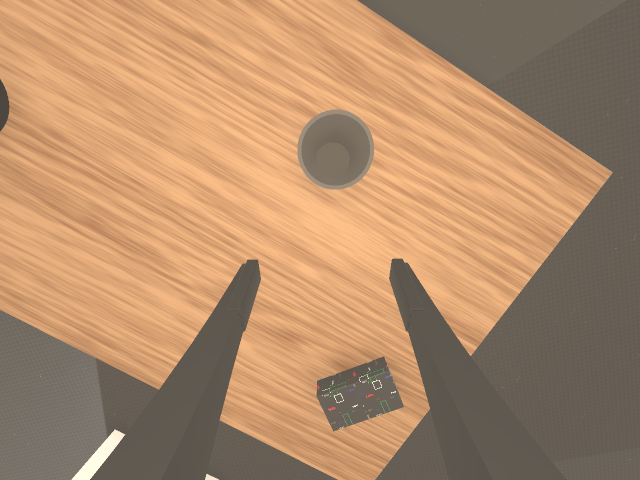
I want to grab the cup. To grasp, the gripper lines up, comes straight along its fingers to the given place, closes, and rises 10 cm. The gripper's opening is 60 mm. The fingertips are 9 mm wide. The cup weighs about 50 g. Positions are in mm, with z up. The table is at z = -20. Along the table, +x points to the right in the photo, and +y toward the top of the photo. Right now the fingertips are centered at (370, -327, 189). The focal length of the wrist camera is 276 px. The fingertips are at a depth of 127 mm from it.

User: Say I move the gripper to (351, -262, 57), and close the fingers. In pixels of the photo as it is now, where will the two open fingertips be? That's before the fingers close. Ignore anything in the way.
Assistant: (268, 155) and (336, 155)

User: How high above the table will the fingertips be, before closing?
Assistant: 77 mm

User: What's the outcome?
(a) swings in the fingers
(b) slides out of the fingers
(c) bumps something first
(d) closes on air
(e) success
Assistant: e

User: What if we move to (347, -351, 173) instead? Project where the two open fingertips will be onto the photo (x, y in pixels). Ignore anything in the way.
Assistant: (225, 304) and (337, 303)

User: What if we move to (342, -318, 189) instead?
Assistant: (197, 250) and (328, 249)
